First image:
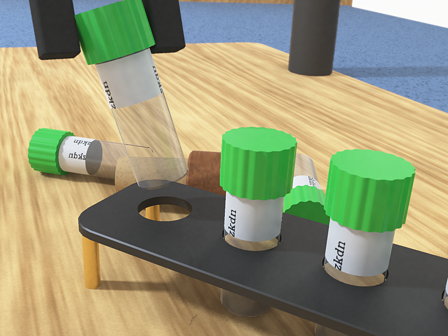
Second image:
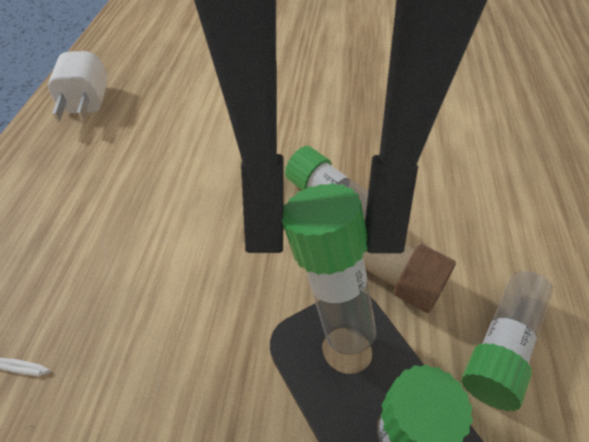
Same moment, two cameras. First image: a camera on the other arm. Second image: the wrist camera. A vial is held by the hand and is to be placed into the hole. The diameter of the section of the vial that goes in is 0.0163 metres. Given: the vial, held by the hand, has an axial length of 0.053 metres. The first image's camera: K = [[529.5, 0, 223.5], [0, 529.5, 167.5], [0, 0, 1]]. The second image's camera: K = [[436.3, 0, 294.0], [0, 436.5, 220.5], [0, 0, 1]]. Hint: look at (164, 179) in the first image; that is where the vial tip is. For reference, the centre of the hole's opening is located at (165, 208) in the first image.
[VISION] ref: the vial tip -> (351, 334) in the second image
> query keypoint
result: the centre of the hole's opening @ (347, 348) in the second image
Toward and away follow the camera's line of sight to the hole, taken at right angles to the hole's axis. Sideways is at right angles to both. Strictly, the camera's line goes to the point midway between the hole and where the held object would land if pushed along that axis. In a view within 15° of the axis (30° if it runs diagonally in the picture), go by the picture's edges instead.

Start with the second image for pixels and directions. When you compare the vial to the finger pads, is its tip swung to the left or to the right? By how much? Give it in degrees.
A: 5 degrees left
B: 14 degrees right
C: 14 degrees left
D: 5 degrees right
B
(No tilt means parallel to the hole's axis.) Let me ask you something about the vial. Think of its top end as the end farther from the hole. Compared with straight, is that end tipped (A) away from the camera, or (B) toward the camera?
A
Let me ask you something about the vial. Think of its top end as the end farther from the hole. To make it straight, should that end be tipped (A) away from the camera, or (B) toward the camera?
B
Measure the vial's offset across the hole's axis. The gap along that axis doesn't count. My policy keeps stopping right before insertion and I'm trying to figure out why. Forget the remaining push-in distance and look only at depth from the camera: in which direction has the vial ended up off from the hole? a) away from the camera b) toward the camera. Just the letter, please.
a
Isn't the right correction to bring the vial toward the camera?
Yes
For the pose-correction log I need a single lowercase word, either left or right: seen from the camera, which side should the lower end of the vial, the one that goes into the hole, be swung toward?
left
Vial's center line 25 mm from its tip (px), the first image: (138, 103)
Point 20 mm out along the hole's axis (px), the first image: (165, 149)
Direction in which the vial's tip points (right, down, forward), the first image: [0.27, 0.91, 0.31]
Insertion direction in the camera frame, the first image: [-0.05, 0.92, 0.38]
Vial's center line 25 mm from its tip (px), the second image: (338, 283)
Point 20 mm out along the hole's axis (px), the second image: (355, 323)
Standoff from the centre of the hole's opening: 10 mm
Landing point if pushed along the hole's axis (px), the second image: (347, 345)
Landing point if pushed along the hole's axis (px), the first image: (164, 207)
